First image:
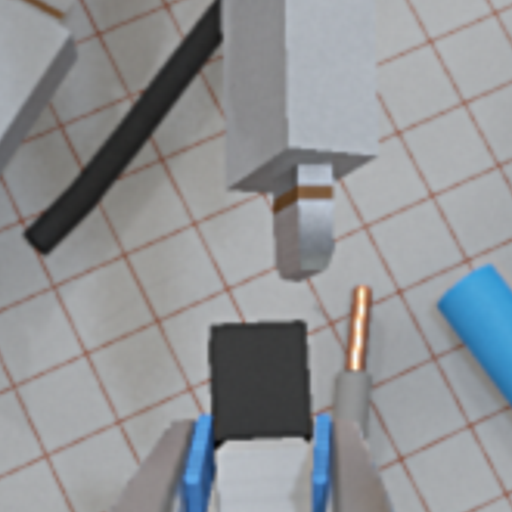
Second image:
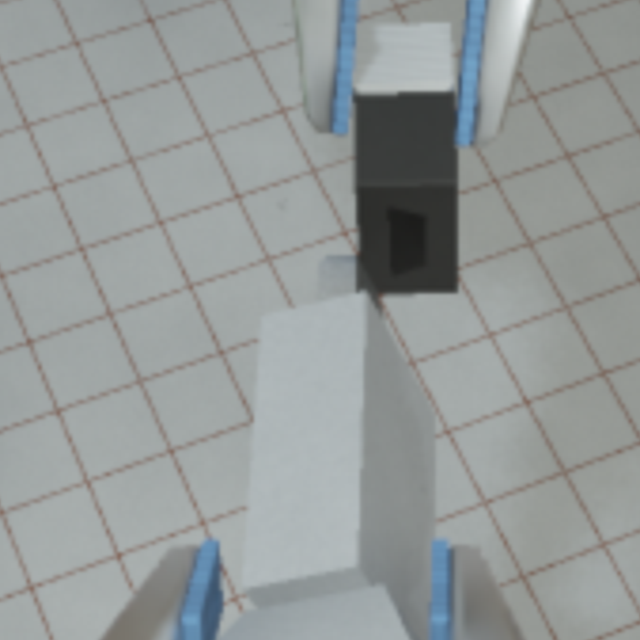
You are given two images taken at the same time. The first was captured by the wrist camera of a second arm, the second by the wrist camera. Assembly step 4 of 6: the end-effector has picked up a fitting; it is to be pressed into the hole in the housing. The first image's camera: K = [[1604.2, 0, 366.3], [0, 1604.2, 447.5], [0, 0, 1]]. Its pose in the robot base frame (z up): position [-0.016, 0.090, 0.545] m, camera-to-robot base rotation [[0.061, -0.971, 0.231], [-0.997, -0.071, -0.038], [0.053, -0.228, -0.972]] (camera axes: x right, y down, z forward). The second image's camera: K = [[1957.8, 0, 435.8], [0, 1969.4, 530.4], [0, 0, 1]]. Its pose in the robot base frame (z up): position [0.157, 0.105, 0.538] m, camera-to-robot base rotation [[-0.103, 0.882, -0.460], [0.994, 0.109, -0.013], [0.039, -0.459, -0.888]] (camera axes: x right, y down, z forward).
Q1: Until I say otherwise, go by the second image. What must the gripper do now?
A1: Swing the fitting's back end 2 degrees right and 2 degrees to the far side, pivoting on its tip. Turn it 19 degrees clockwise, as seen from its back end. Move the fitting 6 mm right and 2 mm to the far side. Then guide it straight in.
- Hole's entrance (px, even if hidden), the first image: [255, 337]
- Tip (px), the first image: [301, 275]
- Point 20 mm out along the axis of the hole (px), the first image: [245, 166]
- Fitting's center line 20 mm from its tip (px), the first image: [297, 101]
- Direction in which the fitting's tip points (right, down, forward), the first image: [0.03, 1.00, -0.09]
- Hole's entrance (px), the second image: [408, 242]
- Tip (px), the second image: [354, 278]
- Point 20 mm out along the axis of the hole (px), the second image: [413, 397]
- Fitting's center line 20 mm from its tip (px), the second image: [348, 434]
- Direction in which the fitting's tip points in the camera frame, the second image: [0.00, -0.82, 0.58]
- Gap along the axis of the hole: 6 mm
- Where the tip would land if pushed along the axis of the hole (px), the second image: [353, 229]
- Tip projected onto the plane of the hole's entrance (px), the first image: [305, 331]

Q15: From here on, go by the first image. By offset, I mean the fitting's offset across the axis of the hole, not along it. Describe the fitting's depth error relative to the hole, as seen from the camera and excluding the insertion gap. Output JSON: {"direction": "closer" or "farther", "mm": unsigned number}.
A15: {"direction": "closer", "mm": 2}
